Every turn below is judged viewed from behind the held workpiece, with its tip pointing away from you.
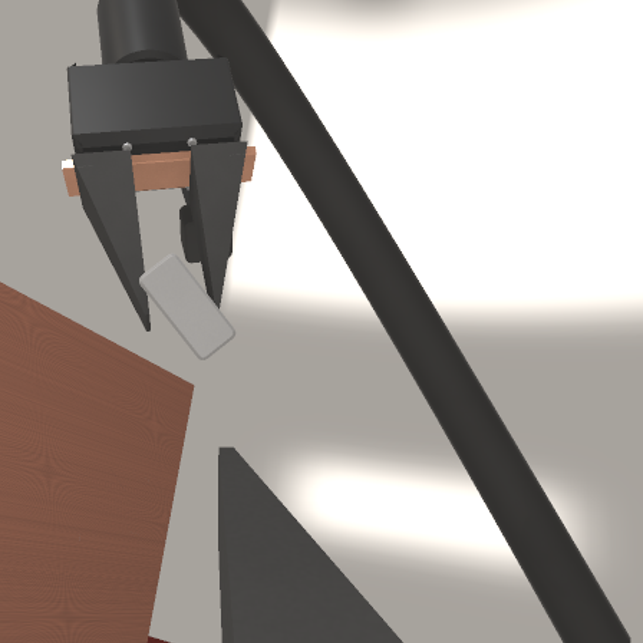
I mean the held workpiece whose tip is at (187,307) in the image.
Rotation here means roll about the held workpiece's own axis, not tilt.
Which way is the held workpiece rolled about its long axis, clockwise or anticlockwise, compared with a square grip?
clockwise
